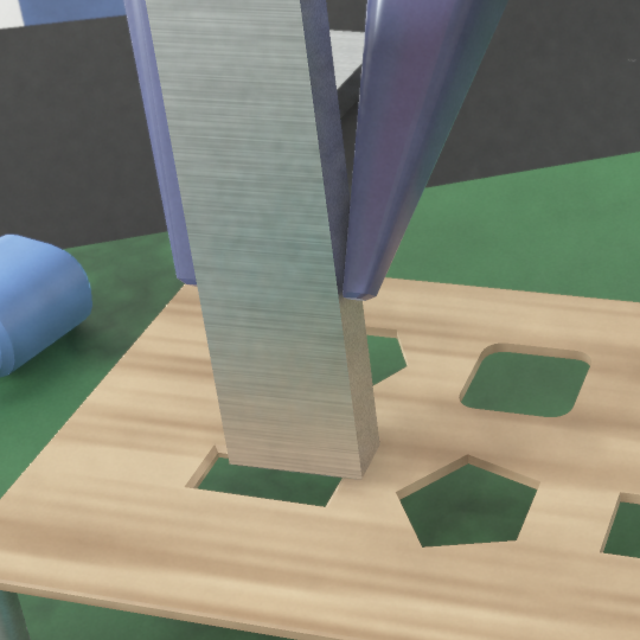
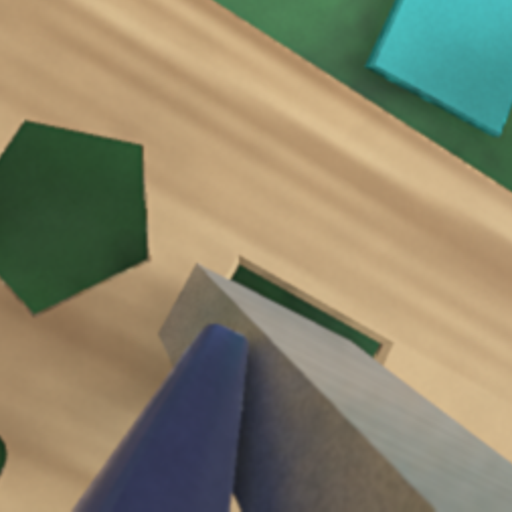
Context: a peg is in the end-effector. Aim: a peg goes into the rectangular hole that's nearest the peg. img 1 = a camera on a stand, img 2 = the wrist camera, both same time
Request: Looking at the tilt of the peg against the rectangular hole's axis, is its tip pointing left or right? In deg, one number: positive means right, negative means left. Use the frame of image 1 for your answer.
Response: -0.4

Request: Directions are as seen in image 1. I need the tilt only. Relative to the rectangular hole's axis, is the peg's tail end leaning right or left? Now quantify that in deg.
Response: 0.4 degrees right

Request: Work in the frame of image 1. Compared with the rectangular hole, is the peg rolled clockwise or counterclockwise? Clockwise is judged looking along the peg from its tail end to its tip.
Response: Counterclockwise

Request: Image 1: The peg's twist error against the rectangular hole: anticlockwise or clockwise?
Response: The twist error is anticlockwise.

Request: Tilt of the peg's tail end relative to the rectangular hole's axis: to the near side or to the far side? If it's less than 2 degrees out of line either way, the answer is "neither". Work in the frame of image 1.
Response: neither

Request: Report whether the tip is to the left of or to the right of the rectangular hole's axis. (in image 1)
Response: Right

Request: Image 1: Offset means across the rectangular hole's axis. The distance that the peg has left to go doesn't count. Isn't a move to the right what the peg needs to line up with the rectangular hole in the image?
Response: No

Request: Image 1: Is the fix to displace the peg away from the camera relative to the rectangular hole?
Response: Yes

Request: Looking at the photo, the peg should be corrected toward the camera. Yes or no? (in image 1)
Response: No

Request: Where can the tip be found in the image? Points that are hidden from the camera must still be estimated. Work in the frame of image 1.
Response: (305, 460)

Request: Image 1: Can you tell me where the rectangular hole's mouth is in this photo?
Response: (269, 474)

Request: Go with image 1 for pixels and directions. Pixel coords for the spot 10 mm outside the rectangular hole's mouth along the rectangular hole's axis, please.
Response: (260, 425)

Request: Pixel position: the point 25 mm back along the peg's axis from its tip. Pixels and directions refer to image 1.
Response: (286, 331)

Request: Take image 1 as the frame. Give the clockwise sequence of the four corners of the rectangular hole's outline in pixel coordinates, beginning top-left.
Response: (217, 448), (346, 465), (324, 503), (191, 484)

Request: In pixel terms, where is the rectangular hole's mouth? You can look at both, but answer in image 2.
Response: (296, 341)

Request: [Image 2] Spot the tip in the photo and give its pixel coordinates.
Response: (255, 335)

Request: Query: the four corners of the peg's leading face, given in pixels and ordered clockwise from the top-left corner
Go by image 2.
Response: (198, 274), (335, 343), (311, 394), (170, 326)

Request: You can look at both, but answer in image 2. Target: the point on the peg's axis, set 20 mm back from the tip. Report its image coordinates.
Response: (298, 382)

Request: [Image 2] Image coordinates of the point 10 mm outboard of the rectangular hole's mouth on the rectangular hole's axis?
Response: (319, 361)

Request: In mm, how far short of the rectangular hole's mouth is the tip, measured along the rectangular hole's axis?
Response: 2.9 mm

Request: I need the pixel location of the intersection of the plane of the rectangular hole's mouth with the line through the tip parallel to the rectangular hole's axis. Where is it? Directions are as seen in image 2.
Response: (250, 329)

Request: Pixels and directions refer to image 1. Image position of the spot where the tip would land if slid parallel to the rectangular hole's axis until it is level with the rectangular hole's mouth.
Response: (308, 474)

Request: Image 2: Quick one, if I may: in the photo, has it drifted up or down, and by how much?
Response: Up, 1.9 mm

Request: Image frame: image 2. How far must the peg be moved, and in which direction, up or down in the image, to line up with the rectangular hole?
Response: 1.9 mm down

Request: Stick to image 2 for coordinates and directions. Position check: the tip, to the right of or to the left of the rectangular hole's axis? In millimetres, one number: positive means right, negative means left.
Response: -6.2

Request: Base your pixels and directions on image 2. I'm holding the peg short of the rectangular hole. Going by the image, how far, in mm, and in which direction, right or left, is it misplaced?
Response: 6.2 mm, left
